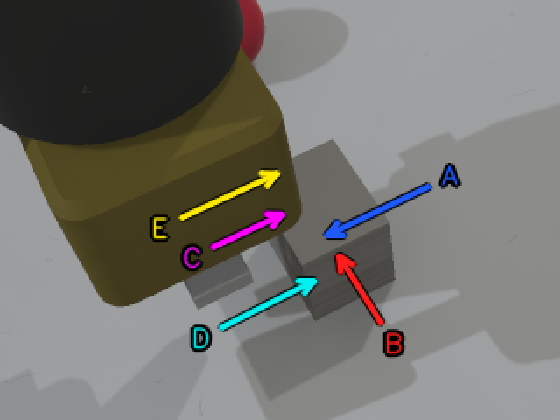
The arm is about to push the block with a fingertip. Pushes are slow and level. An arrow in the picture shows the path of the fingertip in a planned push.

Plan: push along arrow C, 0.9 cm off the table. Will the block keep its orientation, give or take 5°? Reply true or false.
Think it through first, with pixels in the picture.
The push goes from [213, 246] to [282, 214].
In the picture, it goes mostly right.
The center of mass is at [323, 229]. Projected to the push's height, it's at [326, 244].
The push's line passes above the center of mass.
Pushing right, above the center of mass, turns it clockwise.
Answer: false
